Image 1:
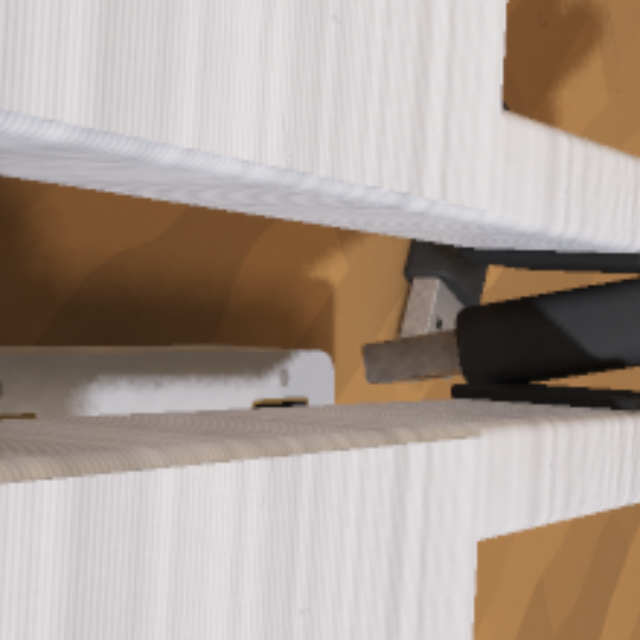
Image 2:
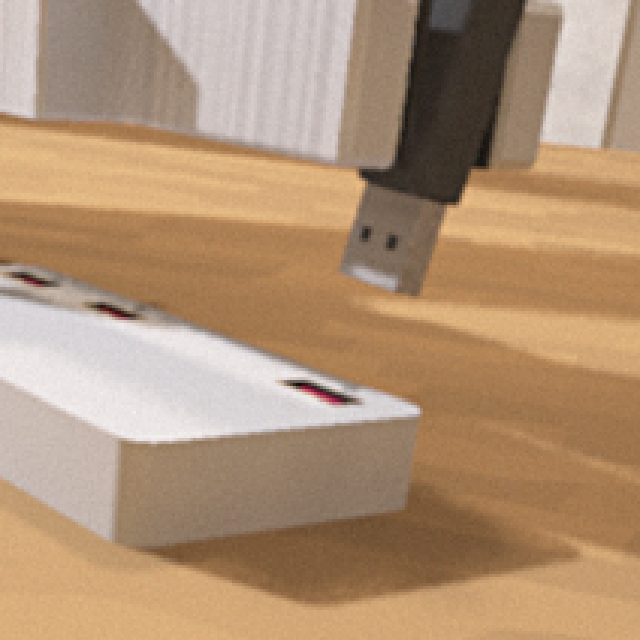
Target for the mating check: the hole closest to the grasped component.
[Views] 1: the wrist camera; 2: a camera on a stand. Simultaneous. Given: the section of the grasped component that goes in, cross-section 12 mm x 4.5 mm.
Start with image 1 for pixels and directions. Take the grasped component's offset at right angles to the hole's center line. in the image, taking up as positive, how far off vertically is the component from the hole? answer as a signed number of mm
+8 mm

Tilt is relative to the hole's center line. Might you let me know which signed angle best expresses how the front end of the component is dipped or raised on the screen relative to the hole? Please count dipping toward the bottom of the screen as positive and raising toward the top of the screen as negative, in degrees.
+11.9°

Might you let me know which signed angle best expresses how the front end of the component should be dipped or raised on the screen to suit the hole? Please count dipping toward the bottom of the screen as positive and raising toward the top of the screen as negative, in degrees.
-11.9°

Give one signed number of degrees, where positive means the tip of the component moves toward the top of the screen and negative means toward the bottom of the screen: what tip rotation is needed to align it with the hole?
11.9
